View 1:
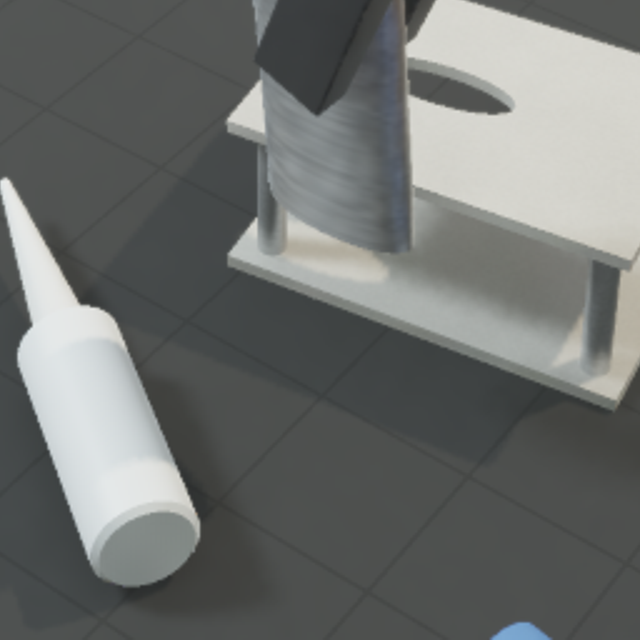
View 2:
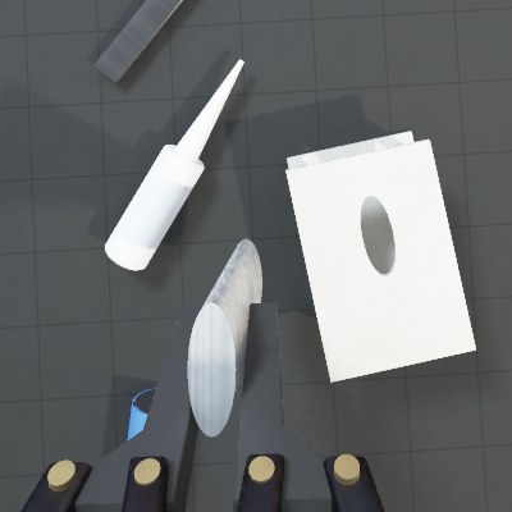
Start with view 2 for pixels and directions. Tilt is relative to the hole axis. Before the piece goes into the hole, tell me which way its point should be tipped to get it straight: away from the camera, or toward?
Toward
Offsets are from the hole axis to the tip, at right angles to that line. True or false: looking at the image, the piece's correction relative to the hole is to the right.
True
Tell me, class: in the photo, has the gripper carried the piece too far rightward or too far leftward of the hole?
It has carried it too far leftward.
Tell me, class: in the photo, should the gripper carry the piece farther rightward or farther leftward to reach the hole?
It should carry it farther rightward.
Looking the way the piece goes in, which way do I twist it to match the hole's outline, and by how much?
Counterclockwise, 11°
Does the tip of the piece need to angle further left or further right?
Further left
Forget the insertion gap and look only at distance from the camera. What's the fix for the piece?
Move it toward the camera.
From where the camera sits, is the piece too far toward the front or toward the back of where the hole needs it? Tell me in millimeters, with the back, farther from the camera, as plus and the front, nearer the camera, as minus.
+7 mm
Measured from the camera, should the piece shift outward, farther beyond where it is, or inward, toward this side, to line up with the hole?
Inward
